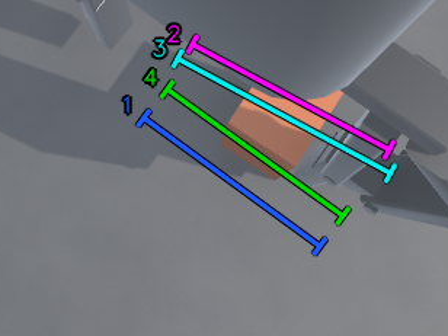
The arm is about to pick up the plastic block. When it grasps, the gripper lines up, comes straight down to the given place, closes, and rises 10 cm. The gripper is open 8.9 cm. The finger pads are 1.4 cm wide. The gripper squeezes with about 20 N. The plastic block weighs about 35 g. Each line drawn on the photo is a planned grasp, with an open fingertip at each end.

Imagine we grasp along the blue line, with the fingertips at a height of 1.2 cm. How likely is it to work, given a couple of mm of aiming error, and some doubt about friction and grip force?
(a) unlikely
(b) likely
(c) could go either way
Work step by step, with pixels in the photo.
Open fingertips: [143, 118] and [319, 246]
Way in: clear.
Between the pads: nothing. They close 0.5 cm to the side of it.
Answer: a
